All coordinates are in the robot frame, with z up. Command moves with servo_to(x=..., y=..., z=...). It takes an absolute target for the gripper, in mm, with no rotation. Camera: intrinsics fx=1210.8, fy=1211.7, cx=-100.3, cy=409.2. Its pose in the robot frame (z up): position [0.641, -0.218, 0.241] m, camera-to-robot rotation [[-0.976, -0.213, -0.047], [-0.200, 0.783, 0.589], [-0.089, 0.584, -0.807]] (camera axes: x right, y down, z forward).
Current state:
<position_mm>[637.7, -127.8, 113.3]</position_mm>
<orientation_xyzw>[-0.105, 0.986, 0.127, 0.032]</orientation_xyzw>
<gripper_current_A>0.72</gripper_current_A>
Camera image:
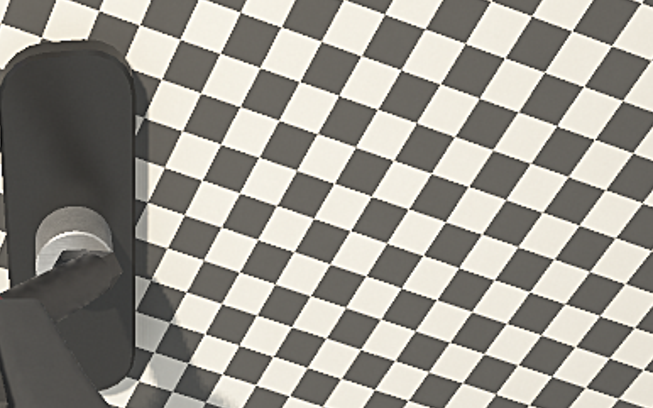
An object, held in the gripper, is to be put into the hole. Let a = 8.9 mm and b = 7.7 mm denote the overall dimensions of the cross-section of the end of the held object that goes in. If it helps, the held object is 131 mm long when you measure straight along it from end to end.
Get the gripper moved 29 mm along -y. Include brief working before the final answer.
Now at [637.7, -127.8, 113.3]
Move by [0.0, -29.0, 0.0]
x: 637.7 + 0.0 = 637.7
y: -127.8 - 29.0 = -156.8
z: 113.3 + 0.0 = 113.3
Final answer: servo_to(x=637.7, y=-156.8, z=113.3)

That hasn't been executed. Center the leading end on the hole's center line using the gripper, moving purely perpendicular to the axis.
servo_to(x=642.6, y=-125.4, z=113.3)
